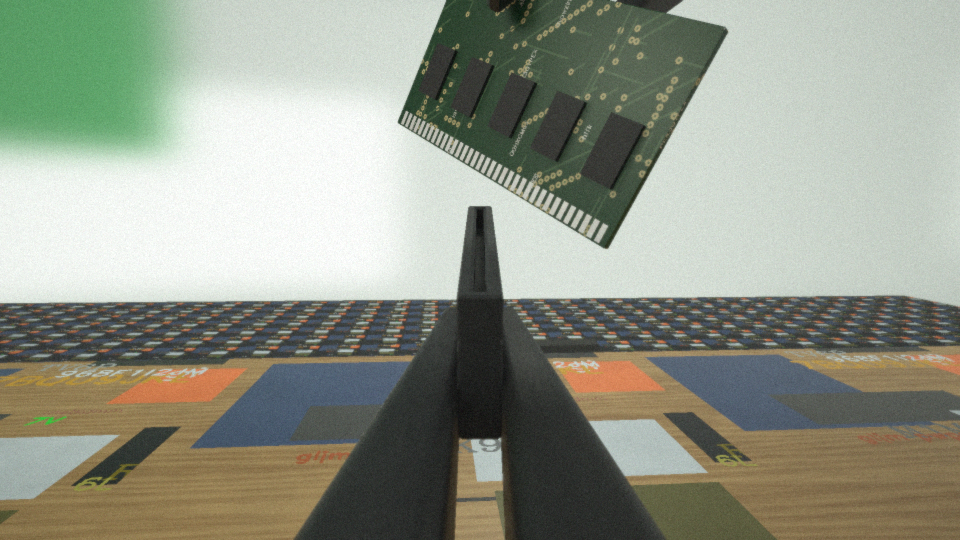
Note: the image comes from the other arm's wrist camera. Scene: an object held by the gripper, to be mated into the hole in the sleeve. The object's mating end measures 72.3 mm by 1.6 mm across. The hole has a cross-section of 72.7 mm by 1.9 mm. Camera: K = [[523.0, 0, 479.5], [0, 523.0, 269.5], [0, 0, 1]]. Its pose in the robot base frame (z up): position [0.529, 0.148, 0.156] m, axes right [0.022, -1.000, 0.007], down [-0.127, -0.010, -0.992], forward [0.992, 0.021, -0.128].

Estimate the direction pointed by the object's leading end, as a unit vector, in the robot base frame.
[0.15, 0.42, -0.90]

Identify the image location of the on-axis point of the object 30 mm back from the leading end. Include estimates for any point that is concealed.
(543, 45)

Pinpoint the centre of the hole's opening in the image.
(479, 236)

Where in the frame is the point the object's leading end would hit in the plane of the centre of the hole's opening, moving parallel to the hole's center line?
(483, 225)

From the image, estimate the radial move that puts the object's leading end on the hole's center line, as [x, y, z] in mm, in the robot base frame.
[-11.1, 0.5, -1.8]

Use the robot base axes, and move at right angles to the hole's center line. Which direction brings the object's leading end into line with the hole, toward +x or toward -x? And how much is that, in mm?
-x, 11.1 mm

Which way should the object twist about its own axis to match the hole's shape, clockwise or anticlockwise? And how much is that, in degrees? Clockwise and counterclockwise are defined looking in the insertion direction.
Clockwise, 44°

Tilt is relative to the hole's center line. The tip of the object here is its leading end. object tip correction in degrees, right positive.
25

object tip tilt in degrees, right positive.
-25

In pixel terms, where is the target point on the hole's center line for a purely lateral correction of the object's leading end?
(479, 180)

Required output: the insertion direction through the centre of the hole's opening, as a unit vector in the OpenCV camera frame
[0.00, 0.96, 0.28]

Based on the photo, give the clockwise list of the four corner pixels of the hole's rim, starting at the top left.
(476, 208), (483, 208), (486, 288), (473, 288)

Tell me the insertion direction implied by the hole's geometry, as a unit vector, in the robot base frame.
[0.16, 0.00, -0.99]

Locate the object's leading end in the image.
(483, 174)

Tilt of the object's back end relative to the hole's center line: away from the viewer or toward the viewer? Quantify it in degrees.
Toward, 1°

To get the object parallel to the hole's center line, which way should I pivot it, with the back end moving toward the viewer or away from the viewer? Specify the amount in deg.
Away, 1°

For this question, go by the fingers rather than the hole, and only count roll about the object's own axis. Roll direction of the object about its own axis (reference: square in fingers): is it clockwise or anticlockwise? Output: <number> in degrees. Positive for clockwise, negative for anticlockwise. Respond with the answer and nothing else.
22

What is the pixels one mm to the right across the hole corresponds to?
4.7

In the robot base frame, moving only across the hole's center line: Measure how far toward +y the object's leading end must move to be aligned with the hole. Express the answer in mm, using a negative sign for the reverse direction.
0.5

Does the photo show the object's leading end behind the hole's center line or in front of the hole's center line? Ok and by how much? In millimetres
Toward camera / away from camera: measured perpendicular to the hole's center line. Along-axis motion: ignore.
Behind, 11.2 mm

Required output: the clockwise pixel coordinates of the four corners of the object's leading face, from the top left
(399, 124), (404, 126), (601, 246), (597, 244)
